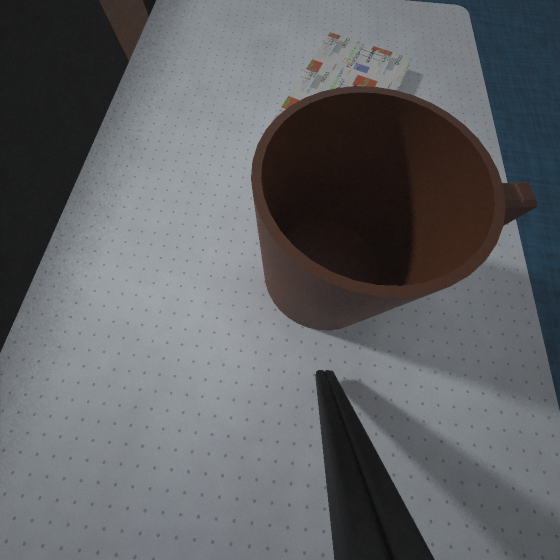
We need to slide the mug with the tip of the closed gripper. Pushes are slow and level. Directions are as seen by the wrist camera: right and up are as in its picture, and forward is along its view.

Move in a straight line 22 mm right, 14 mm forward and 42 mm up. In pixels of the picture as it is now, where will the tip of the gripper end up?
(353, 302)

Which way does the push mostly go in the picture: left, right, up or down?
up

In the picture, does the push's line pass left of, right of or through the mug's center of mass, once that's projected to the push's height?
Right of it

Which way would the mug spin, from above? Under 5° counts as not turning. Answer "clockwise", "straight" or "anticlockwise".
anticlockwise
